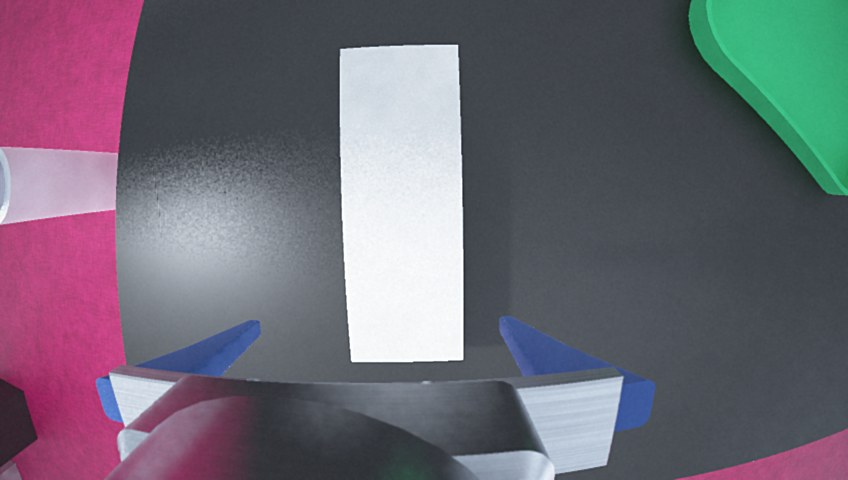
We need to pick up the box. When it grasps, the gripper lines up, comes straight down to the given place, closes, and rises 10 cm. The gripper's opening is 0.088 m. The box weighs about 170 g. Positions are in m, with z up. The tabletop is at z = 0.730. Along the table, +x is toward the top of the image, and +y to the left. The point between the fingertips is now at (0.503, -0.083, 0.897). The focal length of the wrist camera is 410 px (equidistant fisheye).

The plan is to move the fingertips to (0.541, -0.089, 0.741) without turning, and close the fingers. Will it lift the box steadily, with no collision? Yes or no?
Yes

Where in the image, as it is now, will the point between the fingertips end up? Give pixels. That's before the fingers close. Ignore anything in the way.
(406, 203)
